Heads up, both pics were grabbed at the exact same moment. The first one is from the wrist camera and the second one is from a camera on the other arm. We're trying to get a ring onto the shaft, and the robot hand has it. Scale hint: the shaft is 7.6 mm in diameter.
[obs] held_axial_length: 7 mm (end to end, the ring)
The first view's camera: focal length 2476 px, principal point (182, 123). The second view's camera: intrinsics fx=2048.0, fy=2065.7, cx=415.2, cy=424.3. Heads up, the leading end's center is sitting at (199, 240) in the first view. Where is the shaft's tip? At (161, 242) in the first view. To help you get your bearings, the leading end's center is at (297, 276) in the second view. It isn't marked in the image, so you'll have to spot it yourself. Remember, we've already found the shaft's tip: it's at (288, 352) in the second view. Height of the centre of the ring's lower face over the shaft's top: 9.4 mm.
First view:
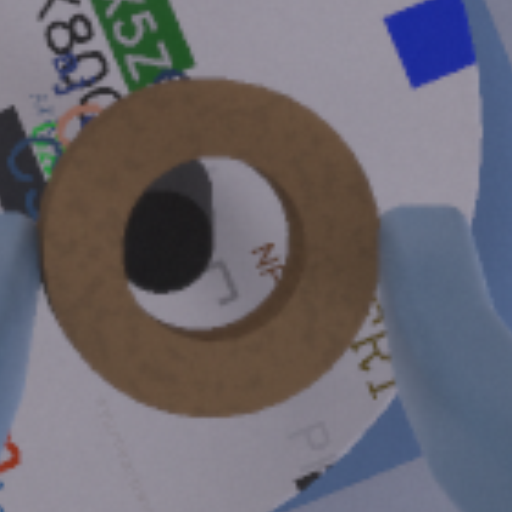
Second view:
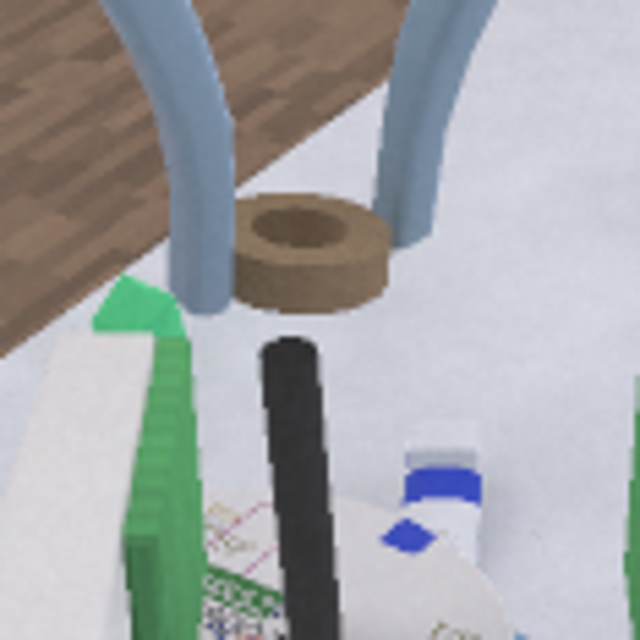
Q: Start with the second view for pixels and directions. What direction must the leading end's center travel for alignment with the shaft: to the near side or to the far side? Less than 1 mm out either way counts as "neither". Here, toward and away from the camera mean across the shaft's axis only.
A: near side

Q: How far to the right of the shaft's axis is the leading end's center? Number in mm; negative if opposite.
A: +2.0

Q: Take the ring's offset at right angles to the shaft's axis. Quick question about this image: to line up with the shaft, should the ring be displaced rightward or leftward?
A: It should be displaced leftward.

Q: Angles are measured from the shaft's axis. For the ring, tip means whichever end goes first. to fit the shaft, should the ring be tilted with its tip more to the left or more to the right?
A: right

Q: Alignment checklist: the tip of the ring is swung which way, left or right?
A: left
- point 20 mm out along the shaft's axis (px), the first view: (156, 273)
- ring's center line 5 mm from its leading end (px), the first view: (211, 247)
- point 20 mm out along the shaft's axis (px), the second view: (275, 209)
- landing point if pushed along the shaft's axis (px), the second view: (303, 341)
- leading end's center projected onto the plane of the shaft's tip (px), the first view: (200, 227)
